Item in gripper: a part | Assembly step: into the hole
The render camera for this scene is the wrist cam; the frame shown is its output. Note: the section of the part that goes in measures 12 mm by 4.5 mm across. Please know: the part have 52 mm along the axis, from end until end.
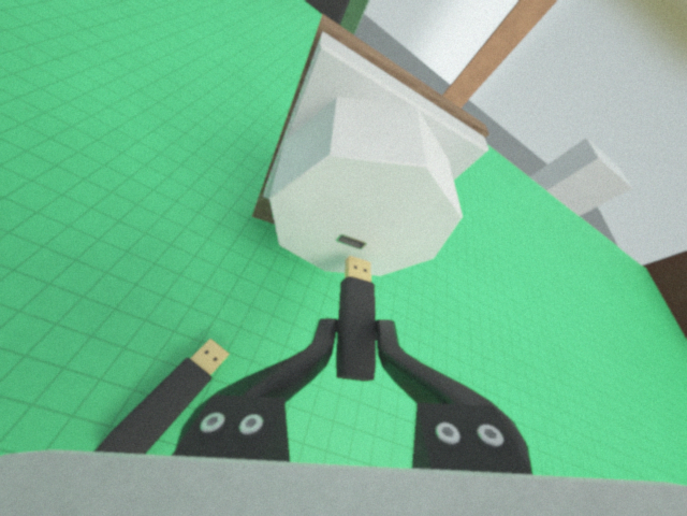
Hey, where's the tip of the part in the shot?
[358, 260]
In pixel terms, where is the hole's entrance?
[351, 241]
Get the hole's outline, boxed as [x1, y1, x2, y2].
[337, 234, 365, 248]
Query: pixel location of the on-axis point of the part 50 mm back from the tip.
[355, 372]
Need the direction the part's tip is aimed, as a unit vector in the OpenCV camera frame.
[0.04, -0.84, 0.55]
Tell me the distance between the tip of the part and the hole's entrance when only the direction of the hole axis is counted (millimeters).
4.2 mm
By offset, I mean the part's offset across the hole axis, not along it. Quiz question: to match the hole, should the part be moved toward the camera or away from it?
Toward it
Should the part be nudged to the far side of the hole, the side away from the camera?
No
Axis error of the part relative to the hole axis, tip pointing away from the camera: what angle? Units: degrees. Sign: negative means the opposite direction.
0.1
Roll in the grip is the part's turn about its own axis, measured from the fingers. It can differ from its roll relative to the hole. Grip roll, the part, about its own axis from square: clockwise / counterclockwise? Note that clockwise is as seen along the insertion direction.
clockwise
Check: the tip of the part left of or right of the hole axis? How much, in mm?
right, 3.5 mm
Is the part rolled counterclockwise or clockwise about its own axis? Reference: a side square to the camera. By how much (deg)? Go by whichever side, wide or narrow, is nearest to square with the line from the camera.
clockwise, 29.1 degrees
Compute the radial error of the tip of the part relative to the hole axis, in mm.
10.0 mm
